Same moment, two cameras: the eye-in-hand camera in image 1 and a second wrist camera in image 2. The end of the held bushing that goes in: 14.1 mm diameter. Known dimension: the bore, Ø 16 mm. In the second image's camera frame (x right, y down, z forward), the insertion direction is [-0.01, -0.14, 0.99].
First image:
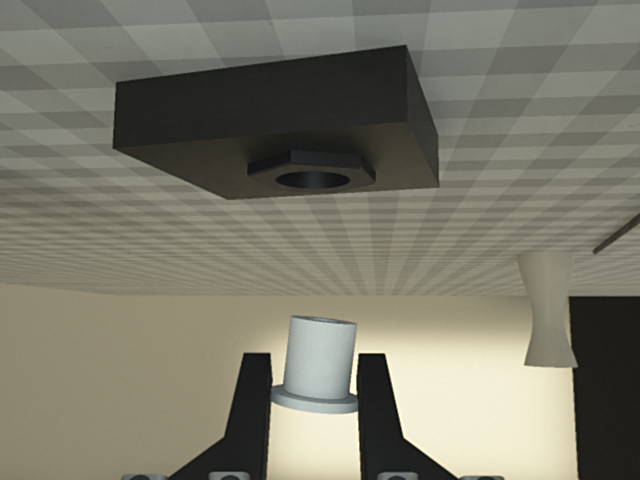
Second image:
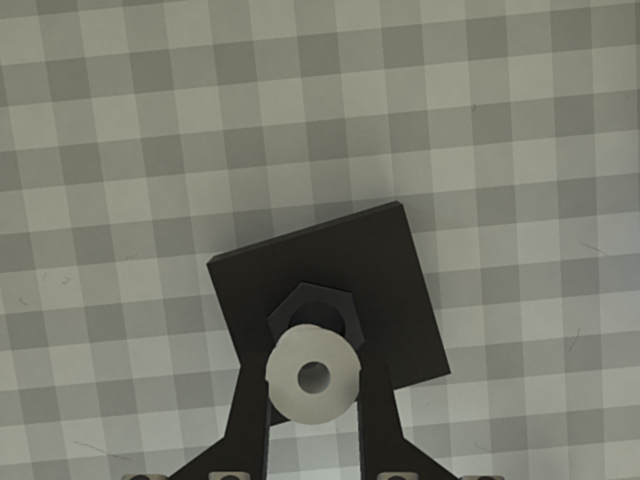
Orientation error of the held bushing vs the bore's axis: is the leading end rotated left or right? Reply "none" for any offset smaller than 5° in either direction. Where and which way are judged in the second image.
Left
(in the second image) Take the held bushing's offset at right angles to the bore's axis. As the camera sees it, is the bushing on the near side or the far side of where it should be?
the near side
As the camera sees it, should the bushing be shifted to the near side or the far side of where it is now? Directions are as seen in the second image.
the far side
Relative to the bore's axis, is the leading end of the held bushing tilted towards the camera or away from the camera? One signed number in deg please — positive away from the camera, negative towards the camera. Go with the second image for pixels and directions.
+4
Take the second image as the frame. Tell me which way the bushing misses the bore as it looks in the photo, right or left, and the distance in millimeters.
Left, 3 millimeters
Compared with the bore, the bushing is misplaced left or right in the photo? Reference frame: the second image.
Left
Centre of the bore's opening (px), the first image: (313, 180)
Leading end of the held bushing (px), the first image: (324, 320)
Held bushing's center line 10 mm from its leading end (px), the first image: (318, 367)
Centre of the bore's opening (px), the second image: (316, 330)
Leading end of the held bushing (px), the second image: (305, 355)
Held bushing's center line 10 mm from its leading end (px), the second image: (310, 367)
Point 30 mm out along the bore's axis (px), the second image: (316, 368)
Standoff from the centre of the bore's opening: 29 mm
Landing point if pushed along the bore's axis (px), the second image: (307, 319)
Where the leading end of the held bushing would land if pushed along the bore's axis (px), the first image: (324, 183)
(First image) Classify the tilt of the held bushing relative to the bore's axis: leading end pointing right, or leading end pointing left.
Right
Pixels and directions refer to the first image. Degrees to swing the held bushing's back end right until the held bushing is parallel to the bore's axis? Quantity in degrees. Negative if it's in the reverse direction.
+6
